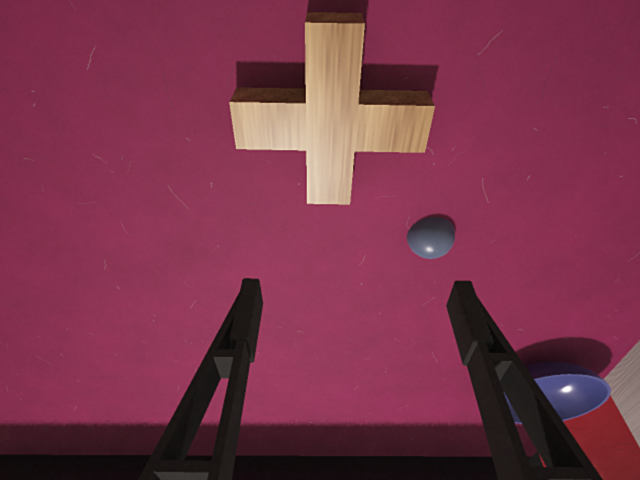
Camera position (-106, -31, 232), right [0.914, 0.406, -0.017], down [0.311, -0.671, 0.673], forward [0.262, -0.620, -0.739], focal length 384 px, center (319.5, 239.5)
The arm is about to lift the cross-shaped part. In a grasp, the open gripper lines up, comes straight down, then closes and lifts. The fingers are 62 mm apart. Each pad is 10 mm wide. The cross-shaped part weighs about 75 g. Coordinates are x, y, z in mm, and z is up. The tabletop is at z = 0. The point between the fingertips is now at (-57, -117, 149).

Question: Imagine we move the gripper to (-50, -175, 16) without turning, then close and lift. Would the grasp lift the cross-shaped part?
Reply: Yes.

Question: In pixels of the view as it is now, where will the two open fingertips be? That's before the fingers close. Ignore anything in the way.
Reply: (269, 194) and (360, 195)

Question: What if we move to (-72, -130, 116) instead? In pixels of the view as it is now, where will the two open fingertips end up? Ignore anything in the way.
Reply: (227, 236) and (380, 237)

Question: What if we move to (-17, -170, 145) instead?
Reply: (309, 377) and (446, 378)

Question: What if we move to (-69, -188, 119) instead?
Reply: (201, 321) and (325, 323)

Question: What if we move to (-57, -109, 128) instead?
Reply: (275, 232) and (447, 234)
